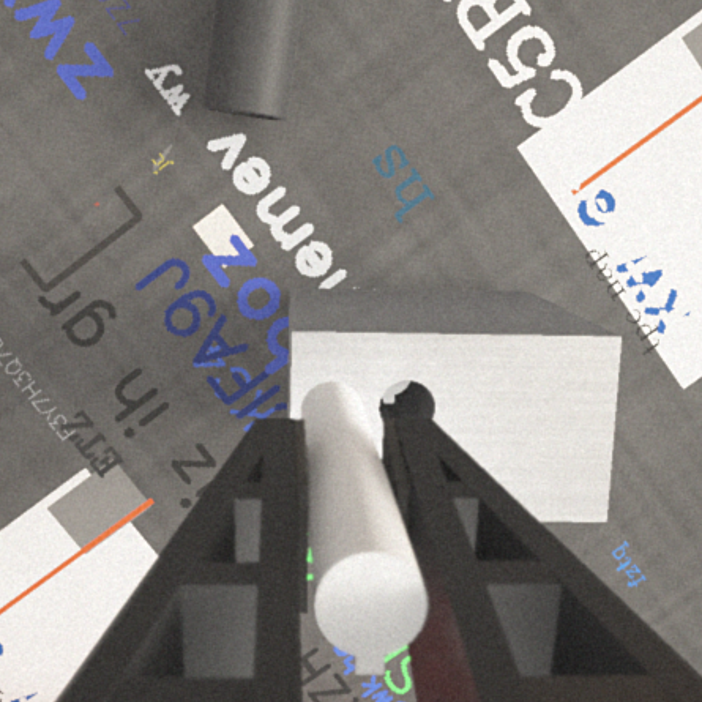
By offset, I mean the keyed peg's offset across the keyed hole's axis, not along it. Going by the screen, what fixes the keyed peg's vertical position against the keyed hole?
Bring it lower
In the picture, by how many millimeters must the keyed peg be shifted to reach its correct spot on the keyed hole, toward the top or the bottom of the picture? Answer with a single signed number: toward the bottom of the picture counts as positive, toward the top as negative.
+3.5 mm
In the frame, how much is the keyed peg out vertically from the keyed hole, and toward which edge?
3.5 mm, toward the top edge
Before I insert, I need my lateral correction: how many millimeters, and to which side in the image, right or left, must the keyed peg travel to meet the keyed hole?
12.5 mm, right
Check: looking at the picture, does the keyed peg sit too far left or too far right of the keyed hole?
Too far left
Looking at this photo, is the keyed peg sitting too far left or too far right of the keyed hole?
It's sitting too far left.
